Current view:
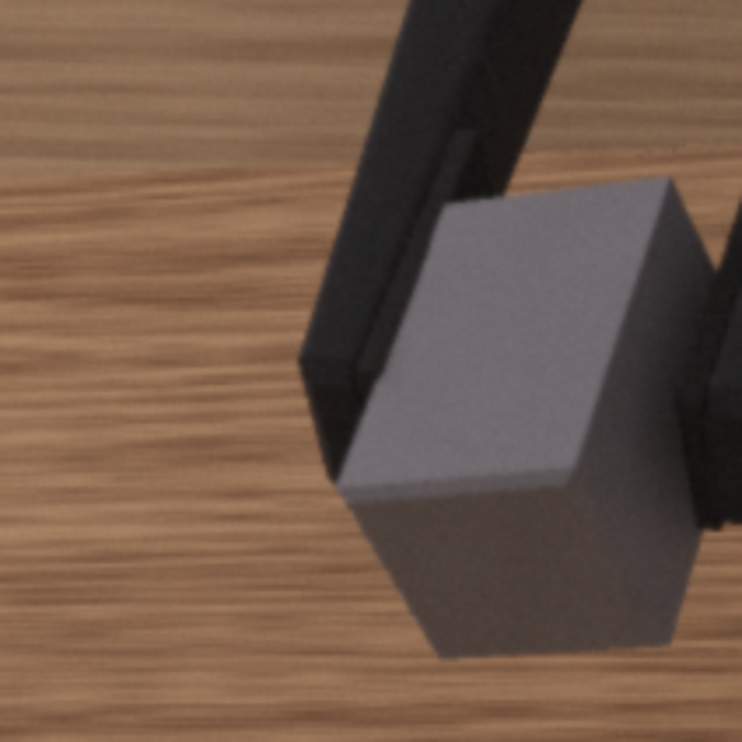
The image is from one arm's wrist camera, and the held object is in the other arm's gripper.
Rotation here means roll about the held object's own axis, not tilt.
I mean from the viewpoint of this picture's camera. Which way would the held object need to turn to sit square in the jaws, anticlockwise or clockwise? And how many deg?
13° clockwise
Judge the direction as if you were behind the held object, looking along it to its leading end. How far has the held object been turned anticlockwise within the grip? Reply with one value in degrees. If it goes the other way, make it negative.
-13
